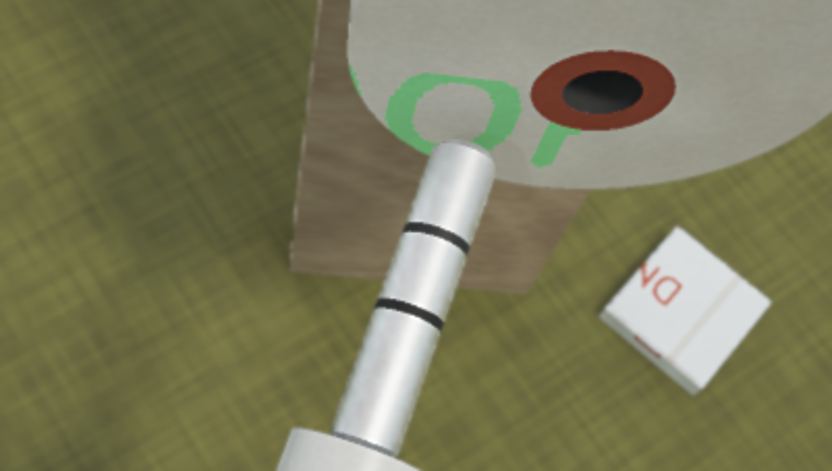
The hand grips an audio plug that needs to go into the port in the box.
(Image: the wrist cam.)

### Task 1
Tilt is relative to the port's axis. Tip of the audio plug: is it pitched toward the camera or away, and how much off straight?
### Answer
Toward, 6.0°
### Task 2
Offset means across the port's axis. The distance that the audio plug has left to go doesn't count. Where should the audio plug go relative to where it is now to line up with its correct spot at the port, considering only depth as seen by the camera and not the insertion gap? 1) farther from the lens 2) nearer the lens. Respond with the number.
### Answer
2
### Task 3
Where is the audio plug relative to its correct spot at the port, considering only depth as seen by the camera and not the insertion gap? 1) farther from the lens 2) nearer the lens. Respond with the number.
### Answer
1
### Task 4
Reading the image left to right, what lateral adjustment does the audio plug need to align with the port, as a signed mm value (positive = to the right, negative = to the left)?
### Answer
+12.2 mm
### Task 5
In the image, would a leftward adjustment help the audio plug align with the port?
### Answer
No
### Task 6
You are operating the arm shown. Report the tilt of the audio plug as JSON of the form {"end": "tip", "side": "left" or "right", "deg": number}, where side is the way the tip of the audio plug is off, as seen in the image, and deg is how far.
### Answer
{"end": "tip", "side": "right", "deg": 17.5}
